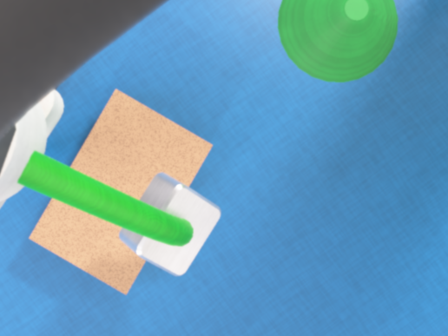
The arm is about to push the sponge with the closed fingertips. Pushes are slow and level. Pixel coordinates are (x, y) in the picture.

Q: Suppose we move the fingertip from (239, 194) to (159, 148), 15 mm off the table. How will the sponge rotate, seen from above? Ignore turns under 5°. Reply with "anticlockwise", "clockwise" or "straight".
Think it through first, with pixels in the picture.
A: In the picture, it goes mostly left.
The center of mass is at (121, 190).
The push's line passes above the center of mass.
Pushing left, above the center of mass, turns it counterclockwise.
Answer: anticlockwise
